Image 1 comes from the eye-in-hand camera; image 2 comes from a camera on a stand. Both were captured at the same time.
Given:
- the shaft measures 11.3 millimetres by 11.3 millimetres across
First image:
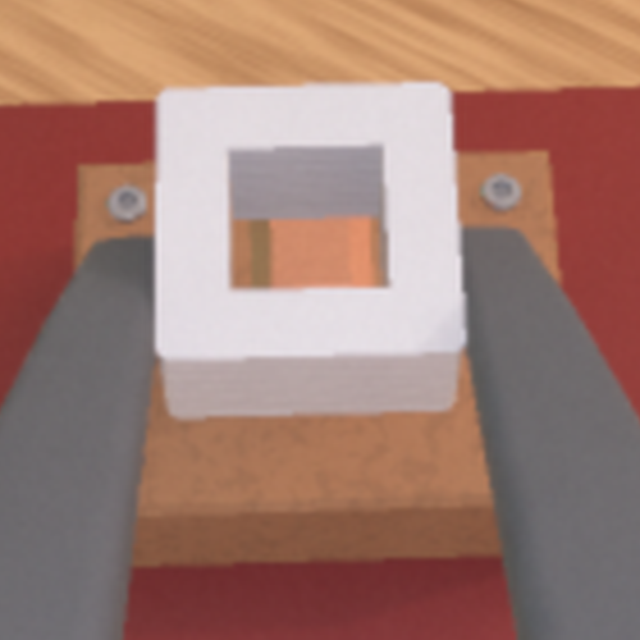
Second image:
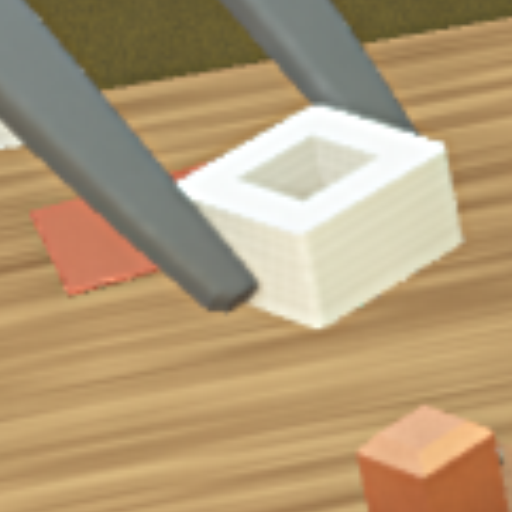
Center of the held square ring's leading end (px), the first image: (307, 284)
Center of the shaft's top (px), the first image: (310, 248)
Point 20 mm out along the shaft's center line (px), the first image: (307, 144)
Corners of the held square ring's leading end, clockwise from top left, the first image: (167, 164), (439, 157), (455, 411), (167, 419)
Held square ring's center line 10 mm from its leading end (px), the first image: (307, 230)
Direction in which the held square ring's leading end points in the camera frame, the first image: [0.00, 0.40, 0.92]
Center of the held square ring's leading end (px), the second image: (328, 263)
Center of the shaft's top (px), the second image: (422, 427)
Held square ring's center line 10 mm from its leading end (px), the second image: (312, 186)
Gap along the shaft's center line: 1.81 cm
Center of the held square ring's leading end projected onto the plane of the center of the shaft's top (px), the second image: (355, 400)
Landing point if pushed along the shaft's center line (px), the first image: (310, 367)
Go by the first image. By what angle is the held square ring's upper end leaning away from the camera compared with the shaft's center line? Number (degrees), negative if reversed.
0
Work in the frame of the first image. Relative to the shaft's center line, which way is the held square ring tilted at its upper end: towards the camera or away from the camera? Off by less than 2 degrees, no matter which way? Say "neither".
neither
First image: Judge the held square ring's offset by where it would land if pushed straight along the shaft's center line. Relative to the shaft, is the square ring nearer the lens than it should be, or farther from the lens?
Nearer
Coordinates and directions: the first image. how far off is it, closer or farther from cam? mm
closer, 11.9 mm
